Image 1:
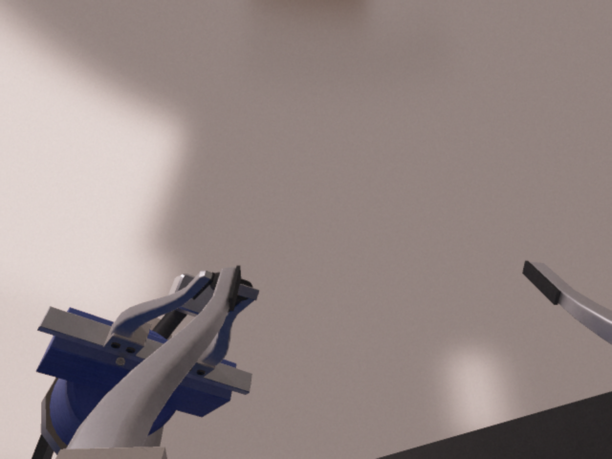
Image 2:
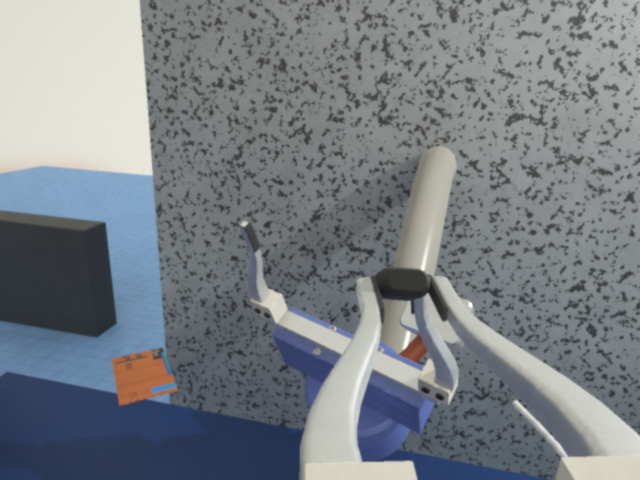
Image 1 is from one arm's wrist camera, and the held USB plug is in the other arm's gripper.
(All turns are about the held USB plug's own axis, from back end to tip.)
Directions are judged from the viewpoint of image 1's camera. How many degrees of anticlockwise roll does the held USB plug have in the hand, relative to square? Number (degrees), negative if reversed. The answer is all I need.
5
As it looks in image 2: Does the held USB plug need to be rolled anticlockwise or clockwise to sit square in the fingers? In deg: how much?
anticlockwise, 5°
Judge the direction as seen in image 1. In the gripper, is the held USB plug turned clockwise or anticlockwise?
anticlockwise
